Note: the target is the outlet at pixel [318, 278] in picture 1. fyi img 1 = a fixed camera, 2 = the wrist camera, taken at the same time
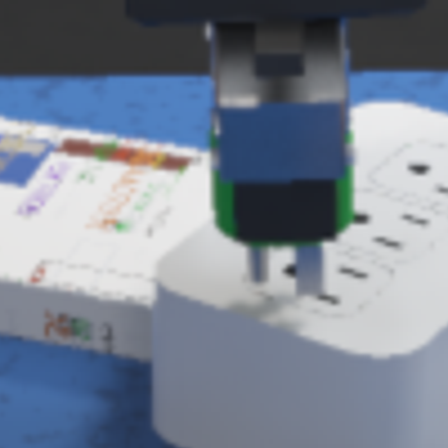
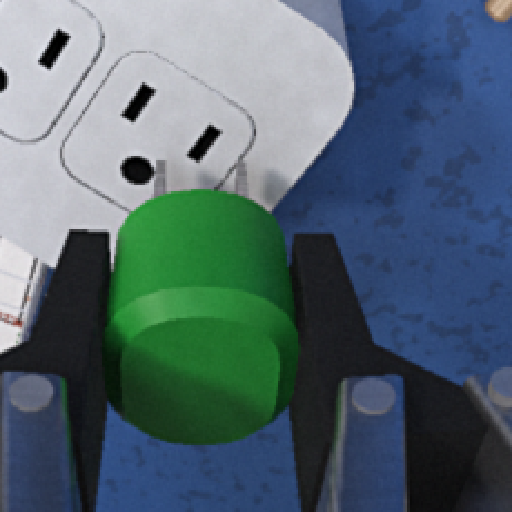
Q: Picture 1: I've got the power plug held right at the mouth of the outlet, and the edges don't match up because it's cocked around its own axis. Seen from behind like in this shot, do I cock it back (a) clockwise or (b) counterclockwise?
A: a

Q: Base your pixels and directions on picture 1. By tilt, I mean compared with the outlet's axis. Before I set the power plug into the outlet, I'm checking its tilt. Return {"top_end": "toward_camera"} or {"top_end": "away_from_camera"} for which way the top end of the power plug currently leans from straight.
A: {"top_end": "toward_camera"}

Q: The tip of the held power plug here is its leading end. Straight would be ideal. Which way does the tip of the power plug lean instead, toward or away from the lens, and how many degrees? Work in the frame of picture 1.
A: Away from the lens, 6°

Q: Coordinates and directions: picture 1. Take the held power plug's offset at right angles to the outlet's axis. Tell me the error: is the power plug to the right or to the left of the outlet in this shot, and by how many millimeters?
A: To the left, 7.0 millimeters

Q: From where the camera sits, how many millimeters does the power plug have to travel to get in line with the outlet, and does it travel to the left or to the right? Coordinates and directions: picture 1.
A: 7.0 mm, to the right

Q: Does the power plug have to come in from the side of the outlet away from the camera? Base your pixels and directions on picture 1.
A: No

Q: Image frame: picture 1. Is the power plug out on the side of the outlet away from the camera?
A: No

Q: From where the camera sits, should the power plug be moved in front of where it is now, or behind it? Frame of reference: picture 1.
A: behind
